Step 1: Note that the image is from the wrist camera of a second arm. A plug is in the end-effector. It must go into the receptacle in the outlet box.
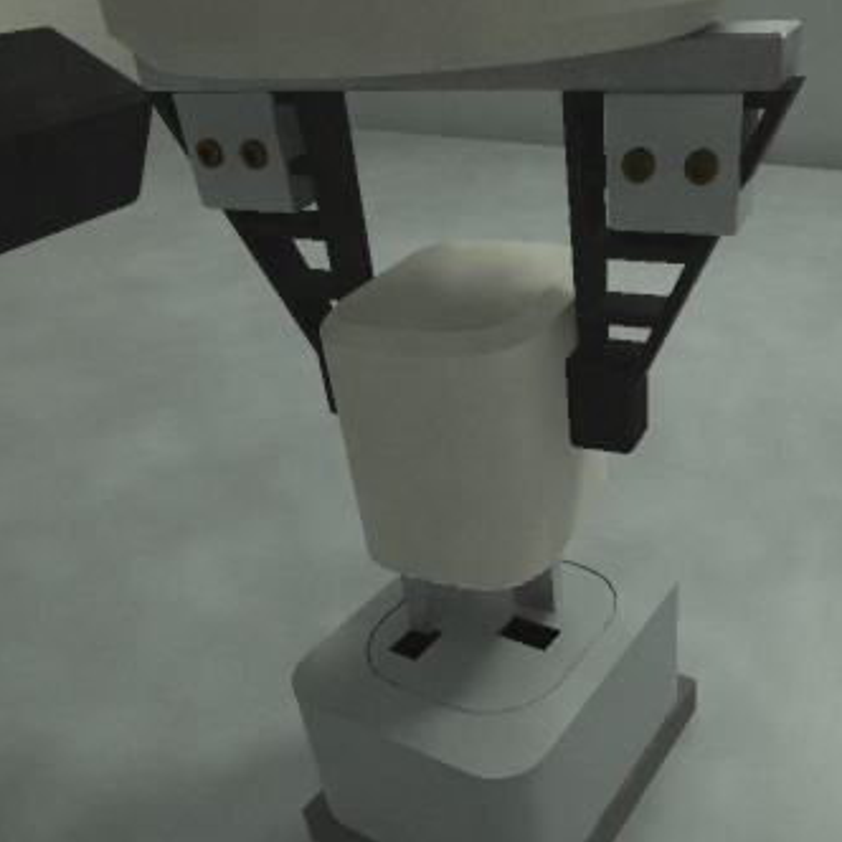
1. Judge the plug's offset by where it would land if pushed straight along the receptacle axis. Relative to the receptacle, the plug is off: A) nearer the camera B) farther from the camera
B

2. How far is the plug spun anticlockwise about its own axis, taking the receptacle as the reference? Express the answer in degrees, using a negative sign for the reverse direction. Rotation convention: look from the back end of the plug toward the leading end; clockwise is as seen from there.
9

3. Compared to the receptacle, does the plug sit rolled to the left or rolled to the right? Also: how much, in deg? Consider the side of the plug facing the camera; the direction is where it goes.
9 degrees right
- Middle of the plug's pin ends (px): (502, 597)
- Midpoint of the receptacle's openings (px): (494, 620)
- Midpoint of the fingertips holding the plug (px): (483, 420)
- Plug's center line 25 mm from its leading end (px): (488, 483)
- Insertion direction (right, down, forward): [0.06, 0.83, 0.55]
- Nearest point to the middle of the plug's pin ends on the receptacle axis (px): (494, 617)
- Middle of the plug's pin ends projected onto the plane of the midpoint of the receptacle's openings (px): (502, 600)
